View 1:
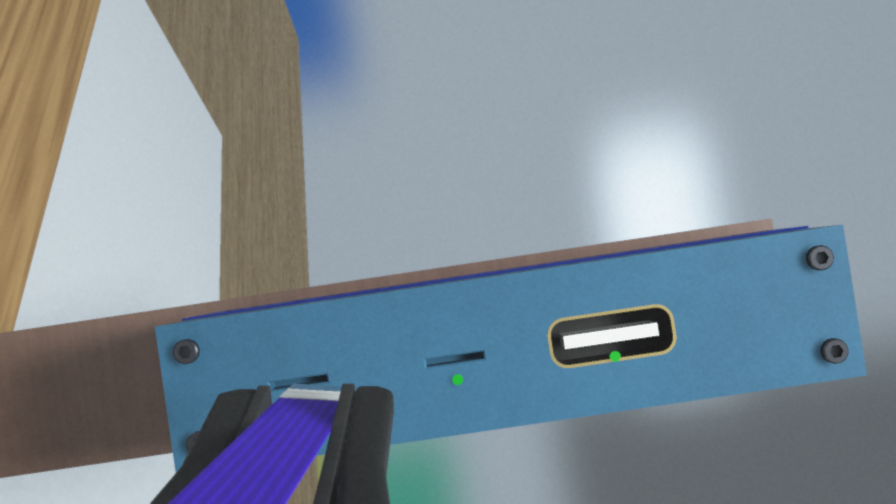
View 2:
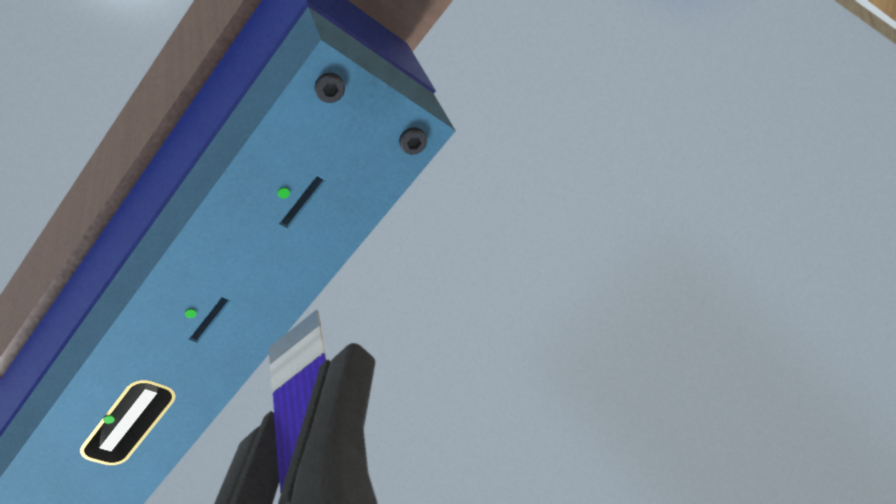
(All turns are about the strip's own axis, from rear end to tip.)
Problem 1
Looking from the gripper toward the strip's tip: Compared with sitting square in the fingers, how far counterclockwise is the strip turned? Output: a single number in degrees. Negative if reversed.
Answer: -5
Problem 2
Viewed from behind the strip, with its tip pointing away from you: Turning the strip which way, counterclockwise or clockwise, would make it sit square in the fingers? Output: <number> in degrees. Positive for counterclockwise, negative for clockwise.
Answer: 5
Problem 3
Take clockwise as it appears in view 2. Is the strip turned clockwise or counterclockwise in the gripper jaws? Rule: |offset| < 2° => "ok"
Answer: clockwise
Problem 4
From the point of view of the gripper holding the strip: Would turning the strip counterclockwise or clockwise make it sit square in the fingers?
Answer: counterclockwise
